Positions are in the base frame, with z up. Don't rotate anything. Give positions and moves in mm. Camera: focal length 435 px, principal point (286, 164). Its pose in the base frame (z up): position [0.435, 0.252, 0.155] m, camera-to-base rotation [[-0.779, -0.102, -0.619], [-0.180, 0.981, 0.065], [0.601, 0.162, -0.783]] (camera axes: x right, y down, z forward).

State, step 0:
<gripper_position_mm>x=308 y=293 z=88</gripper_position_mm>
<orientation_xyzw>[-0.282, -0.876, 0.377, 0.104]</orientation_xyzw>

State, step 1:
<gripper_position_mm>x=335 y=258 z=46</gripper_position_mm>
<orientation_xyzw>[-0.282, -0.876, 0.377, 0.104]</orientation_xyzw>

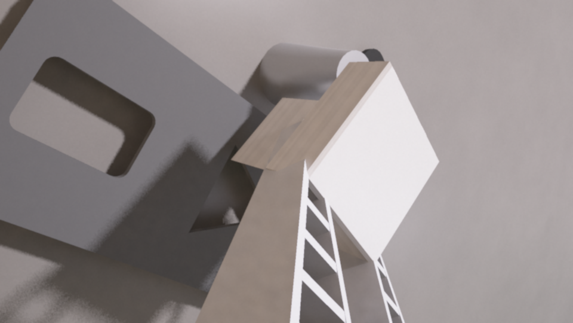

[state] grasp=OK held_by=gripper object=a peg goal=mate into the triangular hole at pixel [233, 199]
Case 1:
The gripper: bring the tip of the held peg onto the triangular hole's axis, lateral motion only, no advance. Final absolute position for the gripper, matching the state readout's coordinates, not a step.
x=340 y=282 z=46
